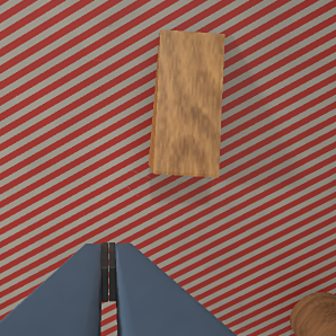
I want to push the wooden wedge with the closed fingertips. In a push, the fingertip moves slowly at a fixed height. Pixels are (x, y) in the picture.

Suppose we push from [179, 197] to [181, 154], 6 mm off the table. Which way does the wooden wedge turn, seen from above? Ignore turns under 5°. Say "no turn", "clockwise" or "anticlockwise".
no turn
